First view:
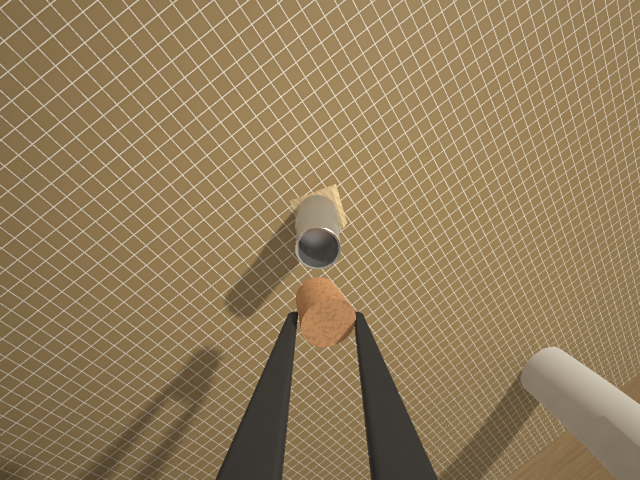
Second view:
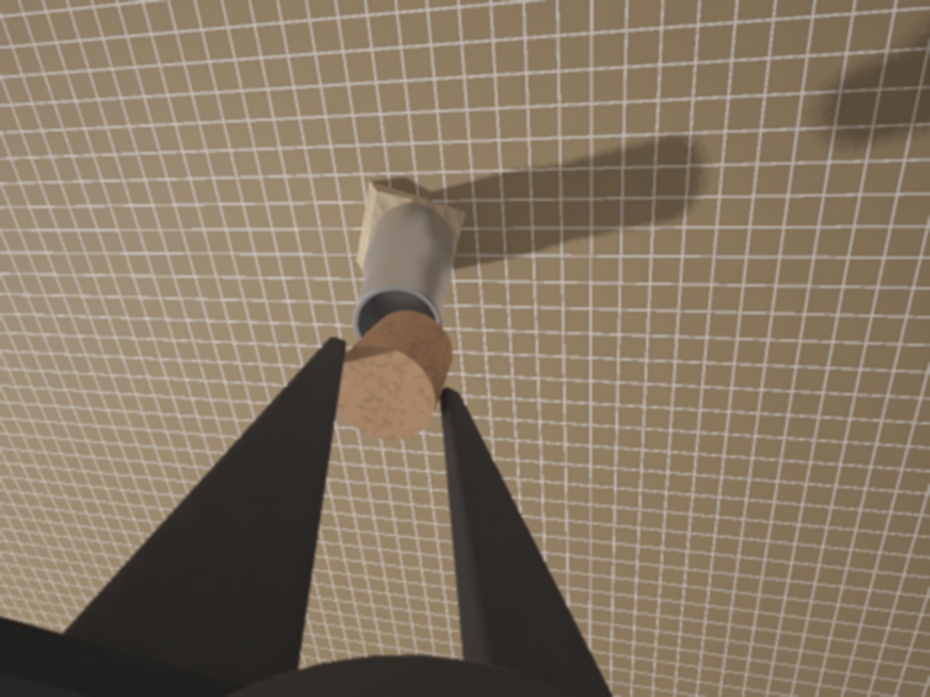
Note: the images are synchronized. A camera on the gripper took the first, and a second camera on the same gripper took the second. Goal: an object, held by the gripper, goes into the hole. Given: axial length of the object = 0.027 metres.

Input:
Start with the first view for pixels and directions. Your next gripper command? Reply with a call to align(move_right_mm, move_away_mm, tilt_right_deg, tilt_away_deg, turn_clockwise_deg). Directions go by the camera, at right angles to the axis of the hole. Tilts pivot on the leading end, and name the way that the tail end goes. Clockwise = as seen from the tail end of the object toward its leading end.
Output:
align(1.5, -14.7, -13, 2, 0)
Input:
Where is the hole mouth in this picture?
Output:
[318, 249]
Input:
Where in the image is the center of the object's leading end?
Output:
[316, 296]
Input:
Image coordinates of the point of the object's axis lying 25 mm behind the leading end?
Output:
[327, 320]
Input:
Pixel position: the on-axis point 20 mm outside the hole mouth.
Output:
[318, 262]
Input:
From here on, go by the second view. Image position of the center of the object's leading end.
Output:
[412, 349]
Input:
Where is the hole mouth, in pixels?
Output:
[397, 325]
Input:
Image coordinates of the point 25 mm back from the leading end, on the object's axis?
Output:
[384, 390]
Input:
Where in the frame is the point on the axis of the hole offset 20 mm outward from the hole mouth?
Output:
[391, 355]
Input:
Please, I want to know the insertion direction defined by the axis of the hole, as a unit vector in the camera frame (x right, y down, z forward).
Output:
[0.01, -0.53, 0.85]
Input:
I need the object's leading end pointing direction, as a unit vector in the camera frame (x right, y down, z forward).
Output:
[0.23, -0.45, 0.86]
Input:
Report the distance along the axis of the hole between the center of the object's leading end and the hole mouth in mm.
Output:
35 mm
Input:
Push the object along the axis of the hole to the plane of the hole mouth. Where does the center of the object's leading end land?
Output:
[419, 295]
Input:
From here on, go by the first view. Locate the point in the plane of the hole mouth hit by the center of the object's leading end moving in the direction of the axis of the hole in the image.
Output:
[316, 268]
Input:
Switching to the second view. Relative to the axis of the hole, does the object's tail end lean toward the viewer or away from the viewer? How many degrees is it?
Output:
Toward, 1.9°
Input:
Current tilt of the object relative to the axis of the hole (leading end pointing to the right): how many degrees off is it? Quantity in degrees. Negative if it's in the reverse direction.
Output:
13.1
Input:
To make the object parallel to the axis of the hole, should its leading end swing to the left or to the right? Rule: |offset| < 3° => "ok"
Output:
Left
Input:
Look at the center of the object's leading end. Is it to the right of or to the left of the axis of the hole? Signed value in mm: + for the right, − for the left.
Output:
6
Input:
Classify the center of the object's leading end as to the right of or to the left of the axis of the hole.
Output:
Right
